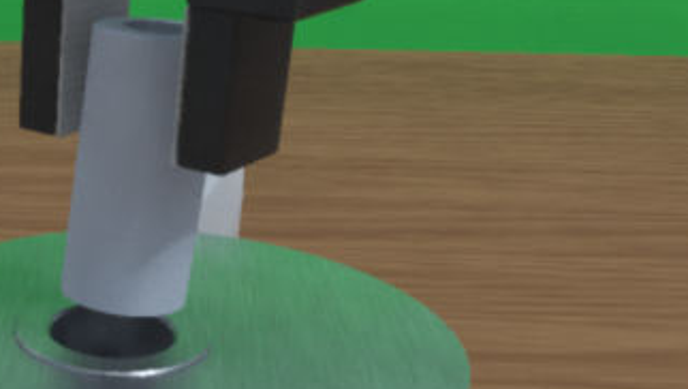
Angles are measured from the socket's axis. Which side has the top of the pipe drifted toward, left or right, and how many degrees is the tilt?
Right, 4°
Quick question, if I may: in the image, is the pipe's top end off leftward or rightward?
It is off 4° rightward.
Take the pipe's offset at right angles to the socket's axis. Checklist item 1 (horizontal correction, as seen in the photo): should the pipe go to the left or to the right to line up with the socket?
Left
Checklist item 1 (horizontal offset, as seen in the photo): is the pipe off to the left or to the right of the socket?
Right
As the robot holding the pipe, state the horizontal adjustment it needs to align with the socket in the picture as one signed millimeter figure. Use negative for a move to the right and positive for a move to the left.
+2 mm
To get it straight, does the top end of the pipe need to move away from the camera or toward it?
Toward
